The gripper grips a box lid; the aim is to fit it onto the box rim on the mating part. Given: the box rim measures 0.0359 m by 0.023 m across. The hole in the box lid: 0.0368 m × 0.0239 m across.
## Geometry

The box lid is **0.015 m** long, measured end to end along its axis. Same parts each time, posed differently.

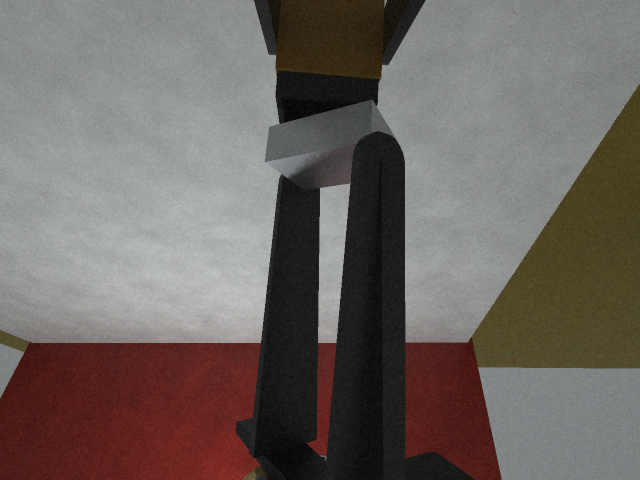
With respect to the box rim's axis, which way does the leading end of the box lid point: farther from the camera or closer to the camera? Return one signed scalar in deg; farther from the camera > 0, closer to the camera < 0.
6
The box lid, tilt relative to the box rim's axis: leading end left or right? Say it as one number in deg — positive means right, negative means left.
1
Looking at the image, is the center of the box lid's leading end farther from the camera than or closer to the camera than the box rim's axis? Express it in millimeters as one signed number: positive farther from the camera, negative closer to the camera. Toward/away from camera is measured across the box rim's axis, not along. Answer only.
-0.7
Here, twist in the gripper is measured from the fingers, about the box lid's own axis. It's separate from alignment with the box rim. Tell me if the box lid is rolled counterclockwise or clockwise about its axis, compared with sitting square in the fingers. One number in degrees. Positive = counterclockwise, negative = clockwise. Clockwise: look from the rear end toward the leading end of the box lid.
-26
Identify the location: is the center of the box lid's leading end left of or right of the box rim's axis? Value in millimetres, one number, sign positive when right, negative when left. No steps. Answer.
4.1
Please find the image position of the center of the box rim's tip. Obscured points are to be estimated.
(324, 115)

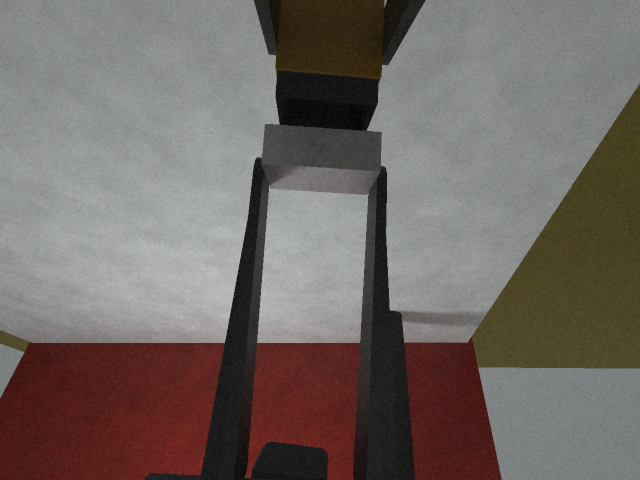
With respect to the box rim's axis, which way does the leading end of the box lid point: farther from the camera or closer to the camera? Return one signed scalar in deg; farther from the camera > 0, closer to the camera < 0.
2
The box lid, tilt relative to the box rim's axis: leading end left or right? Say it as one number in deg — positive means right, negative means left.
0
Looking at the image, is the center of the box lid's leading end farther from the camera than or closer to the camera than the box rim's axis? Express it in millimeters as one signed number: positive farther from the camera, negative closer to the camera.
2.9
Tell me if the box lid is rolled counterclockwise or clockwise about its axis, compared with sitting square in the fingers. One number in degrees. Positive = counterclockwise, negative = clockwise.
0
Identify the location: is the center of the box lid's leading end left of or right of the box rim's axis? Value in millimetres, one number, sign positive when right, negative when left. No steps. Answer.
-0.3
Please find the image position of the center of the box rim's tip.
(324, 115)

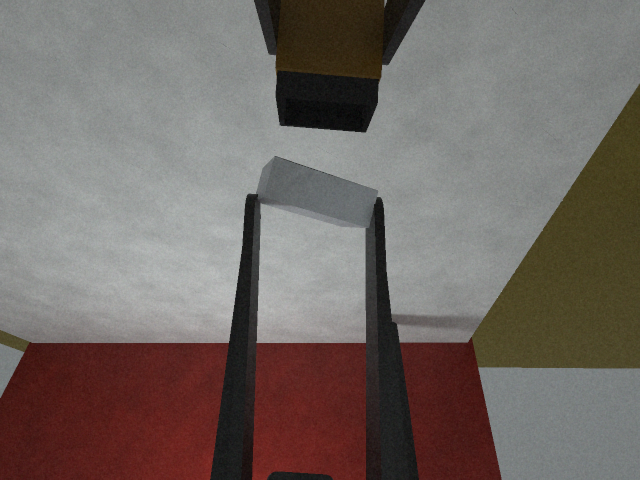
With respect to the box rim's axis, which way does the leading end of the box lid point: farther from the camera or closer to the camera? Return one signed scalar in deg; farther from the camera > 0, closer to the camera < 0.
-6
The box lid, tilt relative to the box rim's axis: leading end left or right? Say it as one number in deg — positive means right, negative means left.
11
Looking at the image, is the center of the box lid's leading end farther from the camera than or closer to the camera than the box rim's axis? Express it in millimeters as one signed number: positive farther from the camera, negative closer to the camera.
7.7
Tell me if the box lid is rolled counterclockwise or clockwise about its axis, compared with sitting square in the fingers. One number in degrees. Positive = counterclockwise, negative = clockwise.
-15
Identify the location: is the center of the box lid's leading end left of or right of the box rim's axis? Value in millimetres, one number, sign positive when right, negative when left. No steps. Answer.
-1.1
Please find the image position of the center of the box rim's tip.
(324, 115)

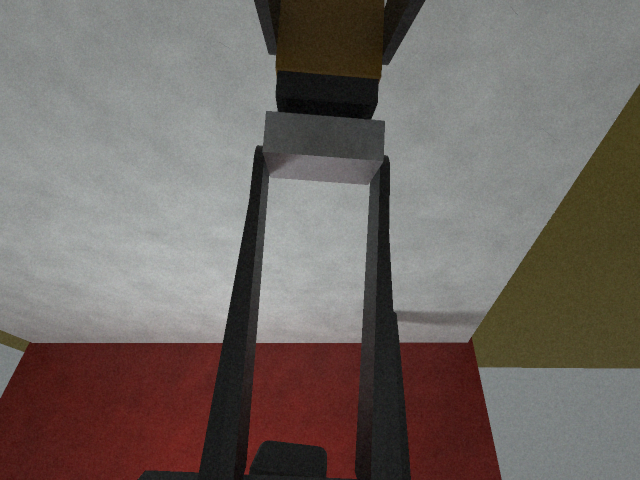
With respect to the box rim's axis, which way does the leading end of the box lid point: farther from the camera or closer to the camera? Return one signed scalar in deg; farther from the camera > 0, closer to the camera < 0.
0
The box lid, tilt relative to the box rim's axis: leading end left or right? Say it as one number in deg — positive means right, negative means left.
0
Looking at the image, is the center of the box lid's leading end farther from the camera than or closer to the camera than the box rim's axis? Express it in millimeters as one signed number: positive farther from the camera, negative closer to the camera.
0.0
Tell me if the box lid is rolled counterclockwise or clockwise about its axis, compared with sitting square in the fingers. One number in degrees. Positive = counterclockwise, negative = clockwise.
0
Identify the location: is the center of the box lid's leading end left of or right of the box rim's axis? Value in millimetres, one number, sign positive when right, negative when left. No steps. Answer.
0.0
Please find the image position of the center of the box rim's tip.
(324, 115)

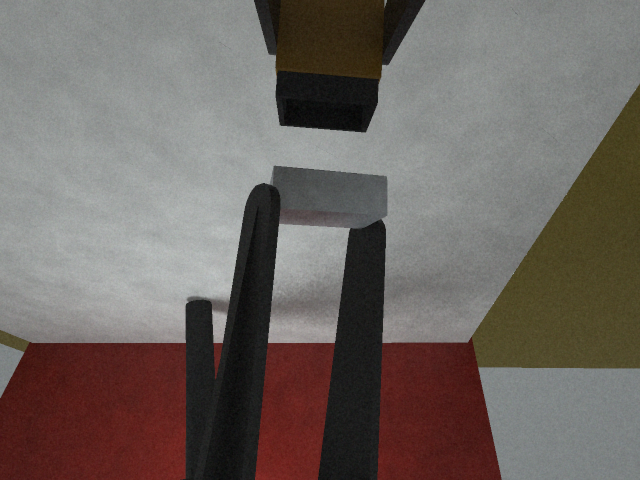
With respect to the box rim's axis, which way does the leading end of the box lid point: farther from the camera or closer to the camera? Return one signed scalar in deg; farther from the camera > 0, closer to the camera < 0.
1
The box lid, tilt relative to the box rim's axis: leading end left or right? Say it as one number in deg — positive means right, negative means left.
-2
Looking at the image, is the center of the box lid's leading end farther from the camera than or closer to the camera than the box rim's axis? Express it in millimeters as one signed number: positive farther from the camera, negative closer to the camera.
5.0
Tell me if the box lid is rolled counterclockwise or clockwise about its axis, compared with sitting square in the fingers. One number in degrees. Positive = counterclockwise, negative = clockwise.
27
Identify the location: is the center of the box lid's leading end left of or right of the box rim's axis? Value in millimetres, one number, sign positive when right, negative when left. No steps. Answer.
1.2
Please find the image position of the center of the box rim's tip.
(324, 115)

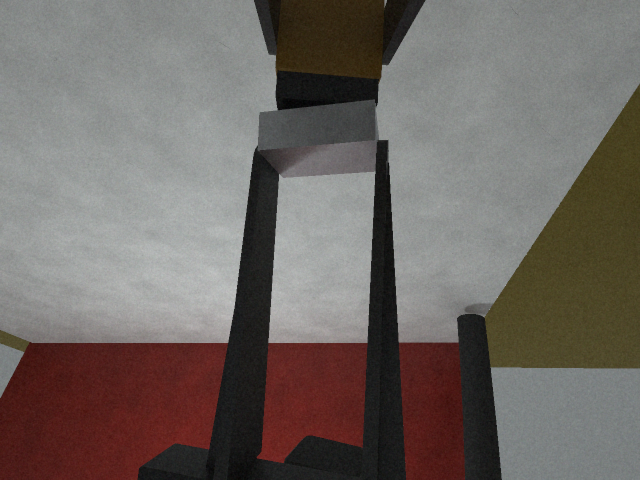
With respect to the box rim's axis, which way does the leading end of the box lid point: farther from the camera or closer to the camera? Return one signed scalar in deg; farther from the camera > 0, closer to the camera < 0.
2
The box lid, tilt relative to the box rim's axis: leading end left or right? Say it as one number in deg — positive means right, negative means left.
-3
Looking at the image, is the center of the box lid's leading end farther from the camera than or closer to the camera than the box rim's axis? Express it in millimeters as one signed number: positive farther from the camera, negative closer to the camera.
0.3
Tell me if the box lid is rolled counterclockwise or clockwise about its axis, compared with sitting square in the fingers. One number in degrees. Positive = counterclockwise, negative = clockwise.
0
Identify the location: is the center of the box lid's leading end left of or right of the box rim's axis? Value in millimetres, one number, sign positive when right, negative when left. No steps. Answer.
-0.3
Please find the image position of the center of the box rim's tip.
(324, 115)

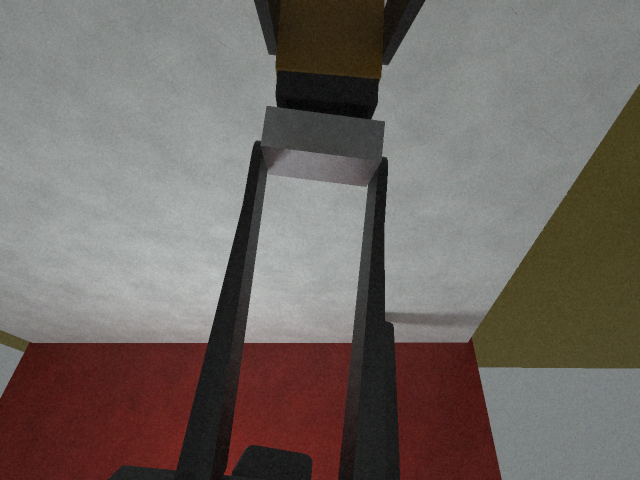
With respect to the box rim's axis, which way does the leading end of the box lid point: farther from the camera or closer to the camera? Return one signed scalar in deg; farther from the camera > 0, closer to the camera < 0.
2
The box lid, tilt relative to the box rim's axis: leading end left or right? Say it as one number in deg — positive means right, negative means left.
3
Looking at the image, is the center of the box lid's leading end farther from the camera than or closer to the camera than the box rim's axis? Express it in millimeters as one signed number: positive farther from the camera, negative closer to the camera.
-0.1
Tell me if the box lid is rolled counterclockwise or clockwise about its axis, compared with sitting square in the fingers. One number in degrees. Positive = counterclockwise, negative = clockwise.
0
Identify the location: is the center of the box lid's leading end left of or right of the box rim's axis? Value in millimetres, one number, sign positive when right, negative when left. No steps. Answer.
0.0
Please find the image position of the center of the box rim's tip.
(324, 115)

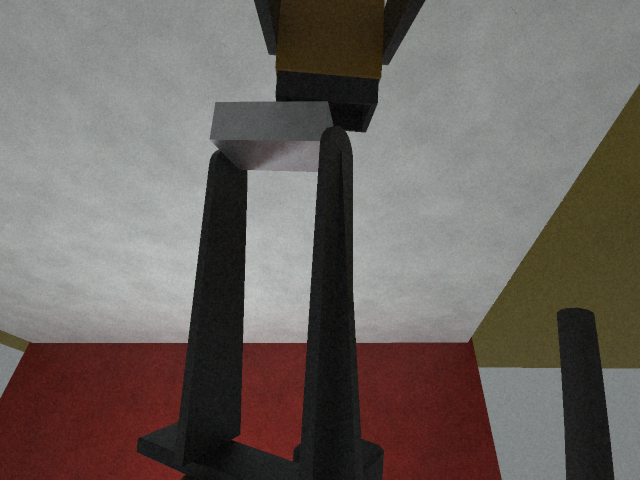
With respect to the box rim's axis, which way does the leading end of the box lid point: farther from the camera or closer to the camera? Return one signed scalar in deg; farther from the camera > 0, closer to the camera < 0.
2
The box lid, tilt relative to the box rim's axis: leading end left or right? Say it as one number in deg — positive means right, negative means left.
2
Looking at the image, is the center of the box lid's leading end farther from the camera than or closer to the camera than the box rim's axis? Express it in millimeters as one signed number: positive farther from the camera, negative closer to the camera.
2.8
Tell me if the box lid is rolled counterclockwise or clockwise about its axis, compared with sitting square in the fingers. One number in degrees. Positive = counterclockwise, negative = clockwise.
-20
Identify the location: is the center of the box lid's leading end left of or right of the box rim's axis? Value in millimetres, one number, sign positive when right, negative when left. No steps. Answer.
-16.6
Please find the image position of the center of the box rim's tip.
(324, 115)
